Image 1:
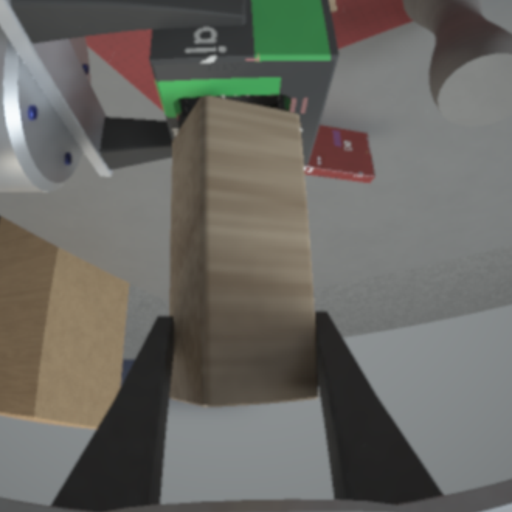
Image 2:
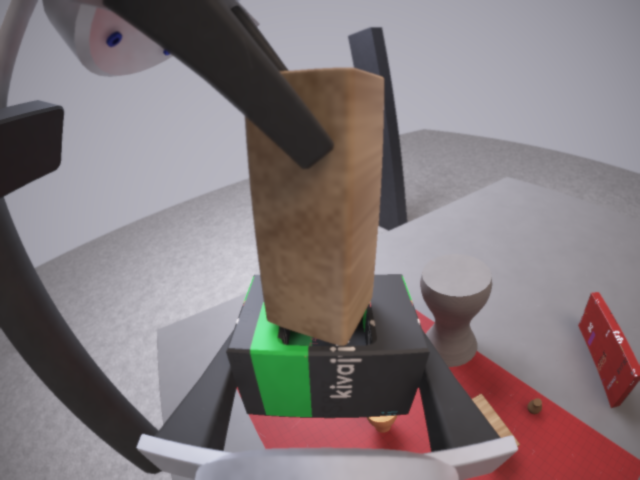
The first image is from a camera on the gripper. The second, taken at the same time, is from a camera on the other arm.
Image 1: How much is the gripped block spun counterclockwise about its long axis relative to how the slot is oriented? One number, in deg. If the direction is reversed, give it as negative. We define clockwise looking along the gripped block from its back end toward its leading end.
-24
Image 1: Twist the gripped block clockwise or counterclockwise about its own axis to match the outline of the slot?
counterclockwise
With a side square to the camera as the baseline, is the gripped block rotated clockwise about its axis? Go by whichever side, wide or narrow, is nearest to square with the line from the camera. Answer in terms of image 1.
yes
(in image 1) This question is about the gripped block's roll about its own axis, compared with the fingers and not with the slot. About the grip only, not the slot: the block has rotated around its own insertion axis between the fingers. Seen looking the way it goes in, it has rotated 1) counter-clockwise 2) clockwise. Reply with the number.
2
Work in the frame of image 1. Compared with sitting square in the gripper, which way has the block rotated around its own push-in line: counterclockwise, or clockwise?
It has rotated clockwise, by 24 degrees.
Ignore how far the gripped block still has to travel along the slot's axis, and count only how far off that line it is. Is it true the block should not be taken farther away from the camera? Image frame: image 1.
No
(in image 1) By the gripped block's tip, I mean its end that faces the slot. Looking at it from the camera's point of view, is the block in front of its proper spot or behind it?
front
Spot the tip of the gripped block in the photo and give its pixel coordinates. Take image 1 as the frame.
[233, 127]
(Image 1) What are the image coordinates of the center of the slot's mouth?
[233, 124]
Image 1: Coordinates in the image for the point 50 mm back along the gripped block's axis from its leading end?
[237, 287]
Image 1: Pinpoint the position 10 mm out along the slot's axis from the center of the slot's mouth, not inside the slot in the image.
[234, 152]
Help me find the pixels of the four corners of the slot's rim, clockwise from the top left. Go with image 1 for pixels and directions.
[177, 100], [287, 96], [280, 145], [188, 148]
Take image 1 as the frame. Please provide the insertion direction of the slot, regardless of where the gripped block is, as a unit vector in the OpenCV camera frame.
[-0.02, -0.93, 0.37]
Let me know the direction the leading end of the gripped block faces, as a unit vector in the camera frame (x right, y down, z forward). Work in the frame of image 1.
[-0.02, -0.93, 0.37]
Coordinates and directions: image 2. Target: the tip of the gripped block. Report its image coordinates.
[321, 308]
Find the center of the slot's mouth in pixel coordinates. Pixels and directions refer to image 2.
[327, 313]
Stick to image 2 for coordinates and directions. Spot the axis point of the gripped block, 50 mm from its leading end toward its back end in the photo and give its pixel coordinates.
[319, 178]
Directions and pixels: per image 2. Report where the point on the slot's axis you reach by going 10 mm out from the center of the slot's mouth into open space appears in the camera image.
[327, 292]
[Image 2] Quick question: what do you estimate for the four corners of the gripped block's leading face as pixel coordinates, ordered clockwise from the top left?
[304, 279], [371, 296], [344, 346], [266, 321]
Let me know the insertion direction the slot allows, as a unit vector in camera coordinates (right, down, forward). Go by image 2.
[0.01, 0.90, 0.44]
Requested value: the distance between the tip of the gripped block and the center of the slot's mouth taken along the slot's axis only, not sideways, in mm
2.3 mm
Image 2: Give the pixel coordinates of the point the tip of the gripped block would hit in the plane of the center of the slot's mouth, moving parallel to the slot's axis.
[321, 313]
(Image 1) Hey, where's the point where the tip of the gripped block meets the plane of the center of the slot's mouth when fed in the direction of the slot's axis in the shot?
[233, 121]
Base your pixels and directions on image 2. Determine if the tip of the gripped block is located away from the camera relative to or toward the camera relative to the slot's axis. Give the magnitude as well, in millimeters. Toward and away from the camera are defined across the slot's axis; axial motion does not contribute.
toward, 0.1 mm
